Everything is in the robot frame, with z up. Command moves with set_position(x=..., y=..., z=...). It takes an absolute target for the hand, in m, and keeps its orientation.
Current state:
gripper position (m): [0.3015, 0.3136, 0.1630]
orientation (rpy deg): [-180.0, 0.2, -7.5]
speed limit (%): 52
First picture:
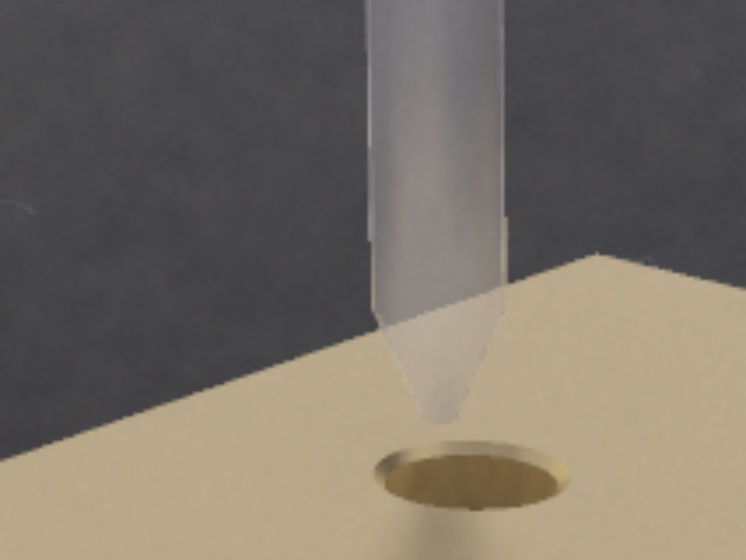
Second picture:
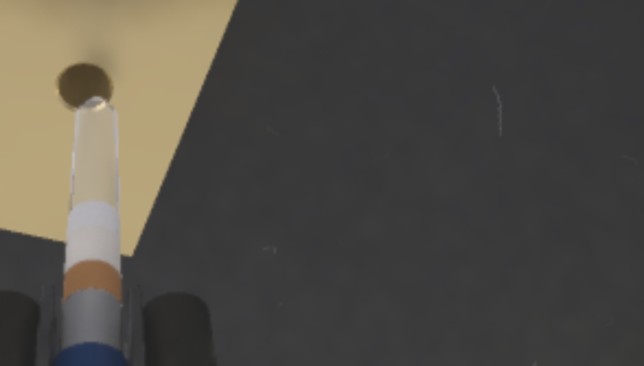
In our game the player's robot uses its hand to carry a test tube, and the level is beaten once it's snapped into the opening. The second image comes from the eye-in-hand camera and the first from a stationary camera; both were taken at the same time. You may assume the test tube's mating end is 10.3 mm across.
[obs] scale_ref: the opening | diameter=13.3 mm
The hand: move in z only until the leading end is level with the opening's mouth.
set_position(x=0.3015, y=0.3136, z=0.1595)
